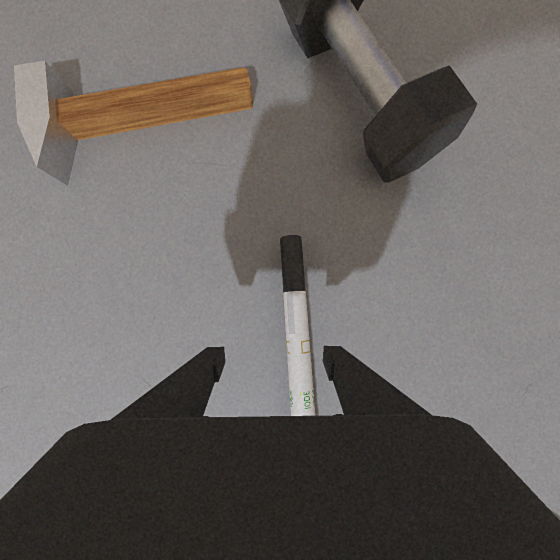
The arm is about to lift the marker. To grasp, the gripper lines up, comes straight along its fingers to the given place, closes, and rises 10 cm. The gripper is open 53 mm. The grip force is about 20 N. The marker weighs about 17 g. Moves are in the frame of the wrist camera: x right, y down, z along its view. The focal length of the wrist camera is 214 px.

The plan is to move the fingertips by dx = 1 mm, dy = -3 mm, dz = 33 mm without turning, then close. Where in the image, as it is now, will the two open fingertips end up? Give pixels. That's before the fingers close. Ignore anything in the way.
[239, 332] and [315, 332]

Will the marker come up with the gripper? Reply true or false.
true

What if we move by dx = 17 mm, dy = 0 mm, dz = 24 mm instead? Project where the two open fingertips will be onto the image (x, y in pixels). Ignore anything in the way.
[260, 341] and [341, 340]

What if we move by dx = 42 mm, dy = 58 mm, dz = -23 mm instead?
[309, 507] and [430, 504]
